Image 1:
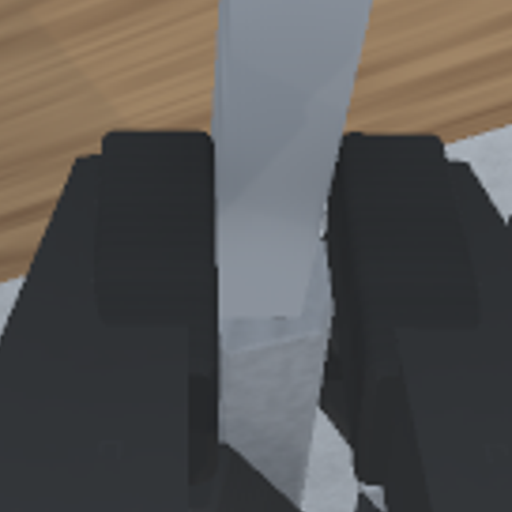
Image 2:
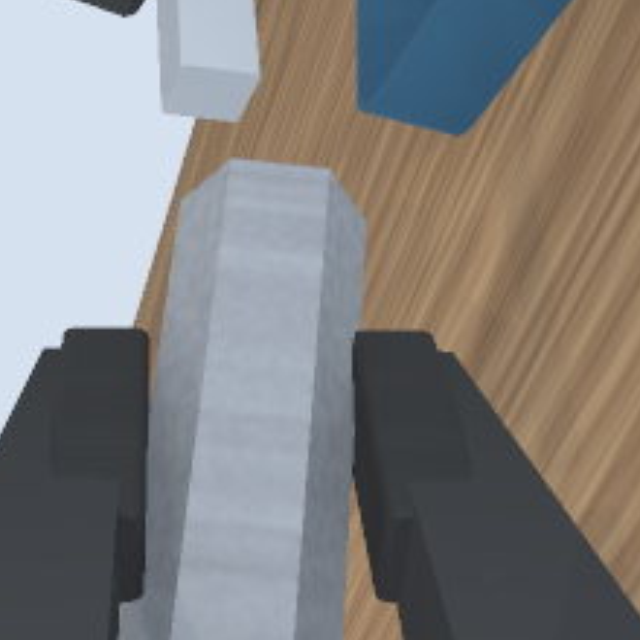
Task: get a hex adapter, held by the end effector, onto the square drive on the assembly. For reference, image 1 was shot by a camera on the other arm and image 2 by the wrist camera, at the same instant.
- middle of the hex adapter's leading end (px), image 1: (252, 273)
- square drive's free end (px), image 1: (252, 272)
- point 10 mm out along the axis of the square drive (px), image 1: (244, 327)
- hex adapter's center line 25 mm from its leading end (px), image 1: (239, 432)
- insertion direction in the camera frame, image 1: [0.03, -0.48, -0.88]
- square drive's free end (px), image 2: (210, 94)
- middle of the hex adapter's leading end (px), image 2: (273, 208)
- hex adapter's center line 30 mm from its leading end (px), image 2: (232, 611)
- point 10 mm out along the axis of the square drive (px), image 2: (217, 206)
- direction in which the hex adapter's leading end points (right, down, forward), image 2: [0.11, -0.88, 0.47]
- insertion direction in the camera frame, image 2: [-0.05, -0.91, 0.42]
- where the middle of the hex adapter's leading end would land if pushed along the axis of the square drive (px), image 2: (263, 96)
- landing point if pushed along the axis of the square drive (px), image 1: (260, 214)
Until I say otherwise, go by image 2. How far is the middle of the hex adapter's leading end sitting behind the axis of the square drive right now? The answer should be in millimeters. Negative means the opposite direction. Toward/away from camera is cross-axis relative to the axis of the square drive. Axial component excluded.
0.9
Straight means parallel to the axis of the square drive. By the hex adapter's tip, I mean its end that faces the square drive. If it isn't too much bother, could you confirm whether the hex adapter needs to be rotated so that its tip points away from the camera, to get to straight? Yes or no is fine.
No
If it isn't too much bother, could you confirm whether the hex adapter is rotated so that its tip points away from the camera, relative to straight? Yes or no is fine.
Yes
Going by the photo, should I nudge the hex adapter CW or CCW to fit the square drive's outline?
Nudge it 15° CW.
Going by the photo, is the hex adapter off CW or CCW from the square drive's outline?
It's off 15° CCW.
